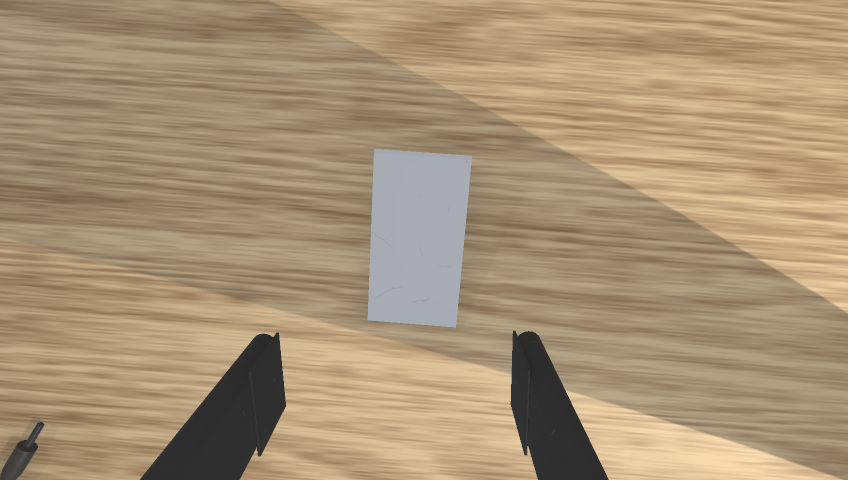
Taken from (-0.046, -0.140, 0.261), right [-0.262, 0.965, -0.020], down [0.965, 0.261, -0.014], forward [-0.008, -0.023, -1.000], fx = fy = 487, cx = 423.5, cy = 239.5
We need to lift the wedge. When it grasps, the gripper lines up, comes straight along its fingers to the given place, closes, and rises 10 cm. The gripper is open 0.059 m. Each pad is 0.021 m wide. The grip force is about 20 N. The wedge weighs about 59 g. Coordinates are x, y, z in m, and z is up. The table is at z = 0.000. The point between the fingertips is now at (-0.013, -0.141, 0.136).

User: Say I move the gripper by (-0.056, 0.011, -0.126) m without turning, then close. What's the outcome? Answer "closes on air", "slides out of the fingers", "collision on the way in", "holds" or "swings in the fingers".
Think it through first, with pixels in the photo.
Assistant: Open fingertips: (407, 209) and (521, 207)
Their height above the table: 0.010 m
Way in: a finger hits the wedge at (405, 192).
Answer: collision on the way in

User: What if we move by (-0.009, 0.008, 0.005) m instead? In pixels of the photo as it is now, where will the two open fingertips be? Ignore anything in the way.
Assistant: (317, 348) and (556, 346)

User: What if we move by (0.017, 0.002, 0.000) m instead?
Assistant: (271, 433) and (500, 432)

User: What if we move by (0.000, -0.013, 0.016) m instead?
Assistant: (204, 372) and (466, 370)

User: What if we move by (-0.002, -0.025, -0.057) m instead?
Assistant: (267, 307) and (423, 305)
